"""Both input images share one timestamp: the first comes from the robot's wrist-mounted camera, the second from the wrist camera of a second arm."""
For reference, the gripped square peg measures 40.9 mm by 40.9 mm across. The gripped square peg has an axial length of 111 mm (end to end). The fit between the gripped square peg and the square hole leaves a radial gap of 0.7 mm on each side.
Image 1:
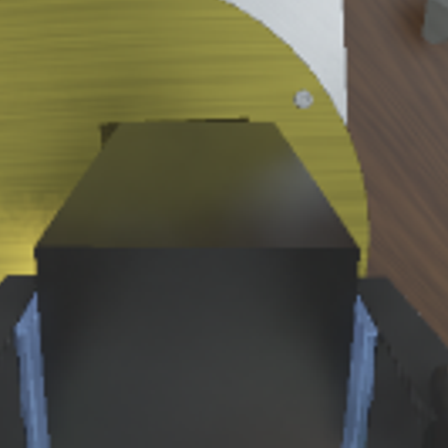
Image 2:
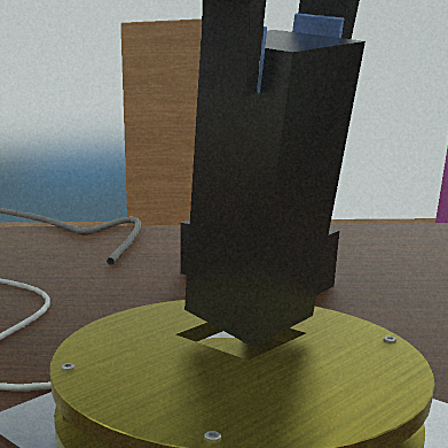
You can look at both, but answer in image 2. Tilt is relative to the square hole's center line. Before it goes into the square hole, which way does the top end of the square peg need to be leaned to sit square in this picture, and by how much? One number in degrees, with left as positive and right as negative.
4°
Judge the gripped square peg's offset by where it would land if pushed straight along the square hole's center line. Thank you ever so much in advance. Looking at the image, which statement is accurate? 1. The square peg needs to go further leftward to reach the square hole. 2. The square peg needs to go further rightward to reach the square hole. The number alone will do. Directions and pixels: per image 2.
1
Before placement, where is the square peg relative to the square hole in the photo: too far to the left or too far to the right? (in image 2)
It's too far to the right.
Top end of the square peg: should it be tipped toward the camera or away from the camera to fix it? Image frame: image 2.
away
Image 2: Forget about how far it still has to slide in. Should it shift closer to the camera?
Yes
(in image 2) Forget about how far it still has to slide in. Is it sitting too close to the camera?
No
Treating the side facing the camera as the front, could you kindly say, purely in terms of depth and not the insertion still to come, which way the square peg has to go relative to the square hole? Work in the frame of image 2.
Toward the front
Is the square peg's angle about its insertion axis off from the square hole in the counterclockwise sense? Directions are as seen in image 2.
No.
